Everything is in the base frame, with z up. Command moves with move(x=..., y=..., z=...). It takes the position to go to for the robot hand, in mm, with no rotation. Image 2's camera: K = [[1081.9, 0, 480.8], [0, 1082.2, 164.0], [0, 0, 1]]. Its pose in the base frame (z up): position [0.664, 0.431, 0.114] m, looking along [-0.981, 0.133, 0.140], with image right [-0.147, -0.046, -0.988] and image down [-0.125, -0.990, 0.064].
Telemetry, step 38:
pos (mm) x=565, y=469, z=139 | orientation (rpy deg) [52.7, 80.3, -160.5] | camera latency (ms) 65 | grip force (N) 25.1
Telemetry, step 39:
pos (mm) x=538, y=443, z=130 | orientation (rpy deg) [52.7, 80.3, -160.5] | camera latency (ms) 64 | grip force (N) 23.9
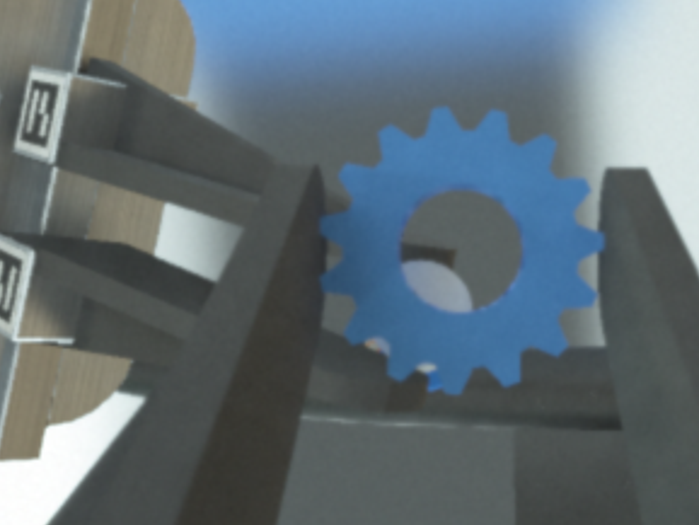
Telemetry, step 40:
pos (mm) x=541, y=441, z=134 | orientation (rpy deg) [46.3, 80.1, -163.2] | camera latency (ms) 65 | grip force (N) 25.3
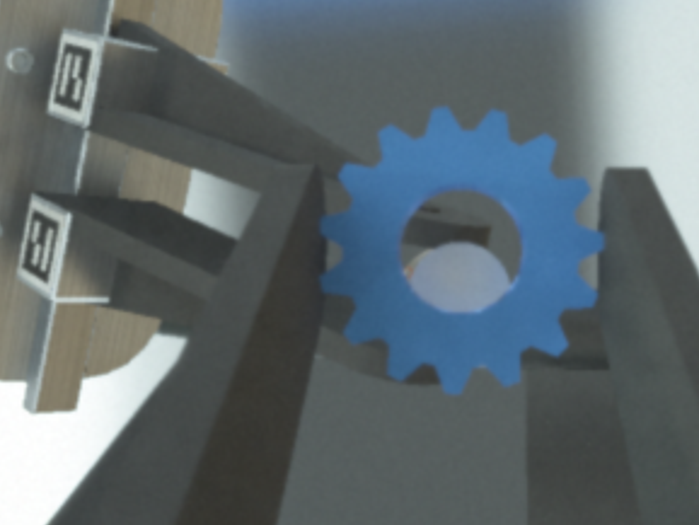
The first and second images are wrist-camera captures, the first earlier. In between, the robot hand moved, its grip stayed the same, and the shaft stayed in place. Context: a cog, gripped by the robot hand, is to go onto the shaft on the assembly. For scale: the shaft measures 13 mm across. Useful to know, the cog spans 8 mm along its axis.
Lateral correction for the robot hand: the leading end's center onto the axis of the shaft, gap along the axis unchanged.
move(x=541, y=436, z=134)
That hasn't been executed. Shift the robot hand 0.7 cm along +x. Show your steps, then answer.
Now at x=541, y=441, z=134
Move by x=7, y=0, z=0
x: 541 + 7 = 548
y: 441 + 0 = 441
z: 134 + 0 = 134
=> move(x=548, y=441, z=134)
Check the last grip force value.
25.3 N
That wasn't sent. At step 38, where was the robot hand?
x=565, y=469, z=139
